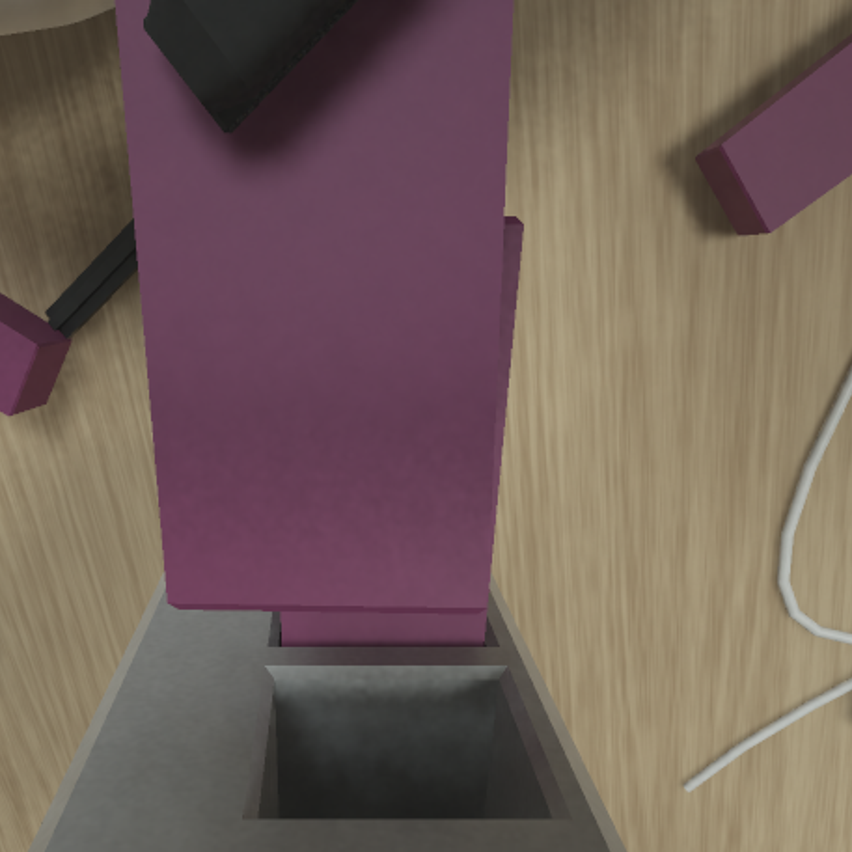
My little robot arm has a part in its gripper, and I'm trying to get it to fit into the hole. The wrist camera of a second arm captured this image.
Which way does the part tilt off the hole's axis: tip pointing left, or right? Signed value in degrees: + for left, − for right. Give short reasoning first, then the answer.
Tip at [341, 576]
30 mm back along its center line: [333, 83]
If it were straight, that would be at [346, 64]
The difference has a component of 15.4 px left
At about 17.52 px/mm, that's 15.4 / 17.52 = 0.9 mm
Its rear end leans asin(0.9 / 30) = 2° that way, so its tip points right
So: -2
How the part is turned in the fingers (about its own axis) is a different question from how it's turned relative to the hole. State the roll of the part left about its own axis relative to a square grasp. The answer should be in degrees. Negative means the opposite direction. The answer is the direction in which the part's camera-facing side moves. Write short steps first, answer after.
Across its tip, its midline runs from [216, 575] to [471, 577]
Square in the fingers, that would run from [213, 579] to [470, 573]
So it's rolled about 7° left
So: 7
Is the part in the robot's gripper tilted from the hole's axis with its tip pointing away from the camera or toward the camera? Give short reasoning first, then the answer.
If it were straight, the part would be seen about 68° from end-on
It's seen about 76° from end-on
Its rear end leans 76 - 68 = 8° away from the camera, so its tip points toward the camera
So: Toward
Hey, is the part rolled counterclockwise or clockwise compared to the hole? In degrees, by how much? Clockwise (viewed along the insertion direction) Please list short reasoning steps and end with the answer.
Across its tip, its midline runs from [216, 575] to [471, 577]
Matched to the hole, that would run from [213, 579] to [470, 573]
So it's rolled about 7° clockwise
So: 7 deg clockwise
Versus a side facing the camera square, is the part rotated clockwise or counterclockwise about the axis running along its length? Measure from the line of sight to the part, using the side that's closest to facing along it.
Clockwise
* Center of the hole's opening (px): [395, 730]
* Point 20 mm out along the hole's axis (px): [406, 477]
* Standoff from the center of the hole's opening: 12.9 mm
